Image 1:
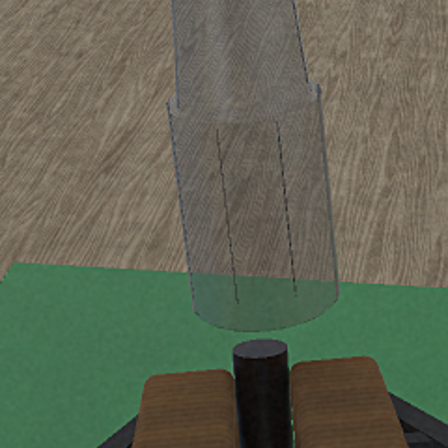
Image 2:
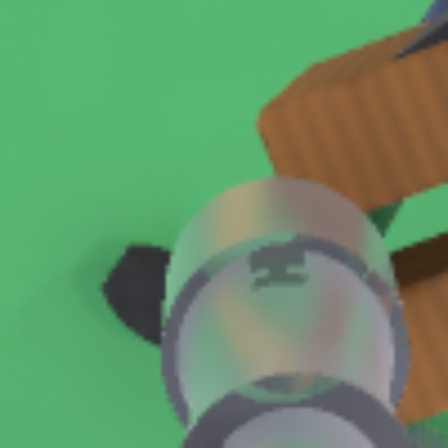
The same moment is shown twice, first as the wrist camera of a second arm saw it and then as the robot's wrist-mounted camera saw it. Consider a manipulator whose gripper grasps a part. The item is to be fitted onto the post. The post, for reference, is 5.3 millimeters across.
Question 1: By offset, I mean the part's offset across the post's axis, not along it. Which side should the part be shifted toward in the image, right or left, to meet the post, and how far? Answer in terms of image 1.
Left, 1.0 mm
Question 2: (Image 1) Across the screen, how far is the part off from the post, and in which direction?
1.0 mm to the right
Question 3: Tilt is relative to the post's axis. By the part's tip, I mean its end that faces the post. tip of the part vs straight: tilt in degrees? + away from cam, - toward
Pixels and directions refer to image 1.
+8°
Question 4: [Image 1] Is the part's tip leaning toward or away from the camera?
It's leaning away from the camera.
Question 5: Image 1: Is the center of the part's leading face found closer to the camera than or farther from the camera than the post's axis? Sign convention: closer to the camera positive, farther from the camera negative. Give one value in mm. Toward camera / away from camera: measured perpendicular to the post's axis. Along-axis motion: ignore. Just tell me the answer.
-1.2
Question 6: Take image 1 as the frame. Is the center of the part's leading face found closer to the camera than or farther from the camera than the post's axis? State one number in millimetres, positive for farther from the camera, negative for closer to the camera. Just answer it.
+1.2
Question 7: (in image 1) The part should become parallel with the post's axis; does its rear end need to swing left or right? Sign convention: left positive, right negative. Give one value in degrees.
-2
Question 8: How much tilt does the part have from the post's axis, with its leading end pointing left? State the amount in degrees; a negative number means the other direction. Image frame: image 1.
-2
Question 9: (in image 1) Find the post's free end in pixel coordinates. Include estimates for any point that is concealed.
(259, 348)
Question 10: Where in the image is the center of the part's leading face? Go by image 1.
(266, 299)
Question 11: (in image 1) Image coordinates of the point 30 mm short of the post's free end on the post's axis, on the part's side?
(238, 35)
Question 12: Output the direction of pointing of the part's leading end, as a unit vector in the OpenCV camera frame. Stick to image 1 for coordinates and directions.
[0.09, 0.94, 0.34]
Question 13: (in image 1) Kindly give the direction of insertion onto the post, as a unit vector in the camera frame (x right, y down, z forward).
[0.06, 0.98, 0.21]
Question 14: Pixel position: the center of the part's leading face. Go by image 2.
(280, 288)
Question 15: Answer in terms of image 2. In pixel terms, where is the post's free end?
(312, 282)
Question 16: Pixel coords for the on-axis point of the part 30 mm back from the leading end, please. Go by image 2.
(288, 391)
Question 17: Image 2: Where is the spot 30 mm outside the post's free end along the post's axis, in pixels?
(249, 387)
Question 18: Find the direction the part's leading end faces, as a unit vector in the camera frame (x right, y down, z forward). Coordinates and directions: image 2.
[-0.09, -0.11, 0.99]
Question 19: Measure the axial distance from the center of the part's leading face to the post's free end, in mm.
4.4 mm
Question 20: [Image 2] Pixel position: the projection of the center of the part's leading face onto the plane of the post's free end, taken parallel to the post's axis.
(288, 275)
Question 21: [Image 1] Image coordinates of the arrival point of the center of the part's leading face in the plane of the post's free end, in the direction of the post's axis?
(269, 343)
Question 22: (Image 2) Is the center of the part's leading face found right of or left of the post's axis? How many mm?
left, 1.5 mm
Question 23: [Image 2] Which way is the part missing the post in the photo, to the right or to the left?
It's missing it to the left.
